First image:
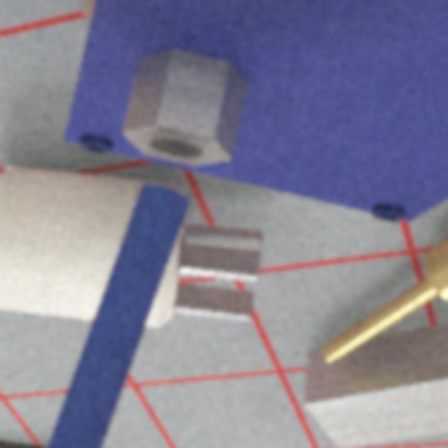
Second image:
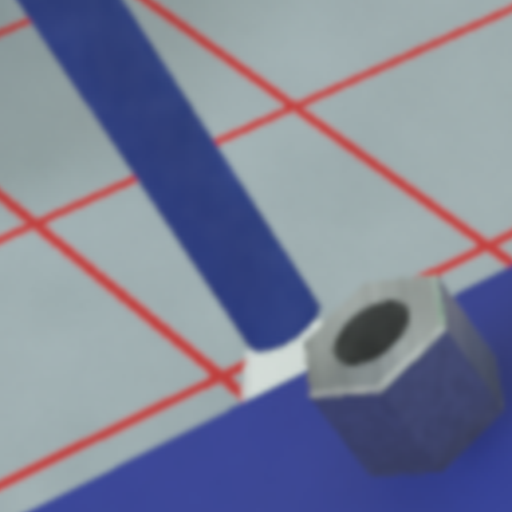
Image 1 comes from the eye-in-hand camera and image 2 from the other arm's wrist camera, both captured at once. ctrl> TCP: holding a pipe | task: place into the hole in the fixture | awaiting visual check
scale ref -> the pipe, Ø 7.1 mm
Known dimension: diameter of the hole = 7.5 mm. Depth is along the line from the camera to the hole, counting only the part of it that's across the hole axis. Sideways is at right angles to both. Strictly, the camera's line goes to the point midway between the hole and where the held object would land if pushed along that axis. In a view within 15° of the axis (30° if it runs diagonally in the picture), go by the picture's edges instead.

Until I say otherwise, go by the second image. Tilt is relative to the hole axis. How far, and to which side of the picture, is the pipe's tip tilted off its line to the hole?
3° to the left
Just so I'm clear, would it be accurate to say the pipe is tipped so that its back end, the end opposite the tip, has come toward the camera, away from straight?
No
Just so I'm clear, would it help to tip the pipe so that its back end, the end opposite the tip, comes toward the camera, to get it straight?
Yes
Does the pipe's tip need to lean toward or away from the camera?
It needs to lean away from the camera.
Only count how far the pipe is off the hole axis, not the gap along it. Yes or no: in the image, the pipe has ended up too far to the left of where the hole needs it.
Yes
